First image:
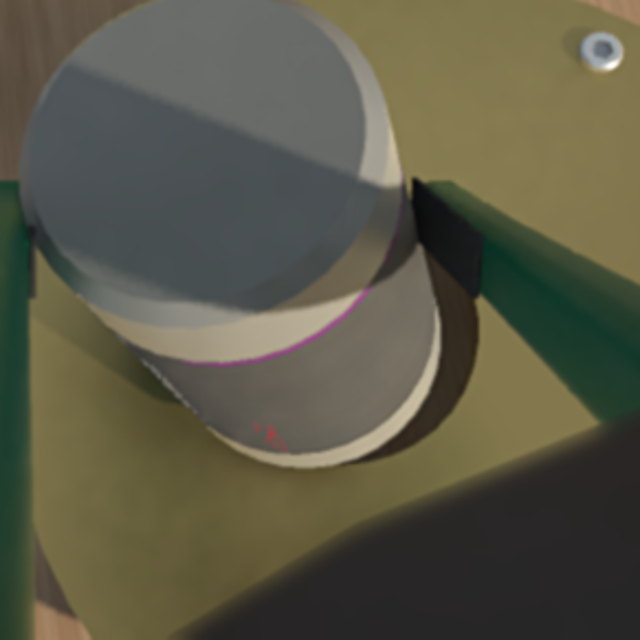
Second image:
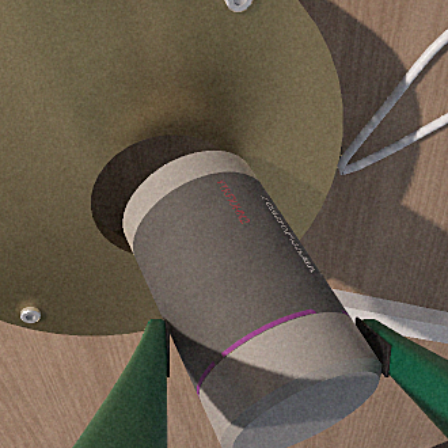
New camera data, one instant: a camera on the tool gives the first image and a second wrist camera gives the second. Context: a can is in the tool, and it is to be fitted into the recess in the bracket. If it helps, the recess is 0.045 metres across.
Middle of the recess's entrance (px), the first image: (330, 317)
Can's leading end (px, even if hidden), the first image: (302, 336)
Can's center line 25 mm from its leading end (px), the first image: (271, 281)
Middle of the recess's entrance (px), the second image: (166, 201)
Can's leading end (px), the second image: (186, 202)
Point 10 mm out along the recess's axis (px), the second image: (171, 222)
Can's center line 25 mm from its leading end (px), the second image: (222, 266)
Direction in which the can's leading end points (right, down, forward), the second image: [-0.36, -0.76, 0.54]
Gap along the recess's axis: 6.2 mm
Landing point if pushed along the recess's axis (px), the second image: (183, 189)
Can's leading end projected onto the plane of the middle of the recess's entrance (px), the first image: (300, 342)

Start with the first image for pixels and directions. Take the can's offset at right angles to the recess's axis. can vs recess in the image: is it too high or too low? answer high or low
low

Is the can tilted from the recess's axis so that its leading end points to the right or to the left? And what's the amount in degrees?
Right, 12°

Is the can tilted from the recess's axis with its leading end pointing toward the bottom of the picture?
Yes
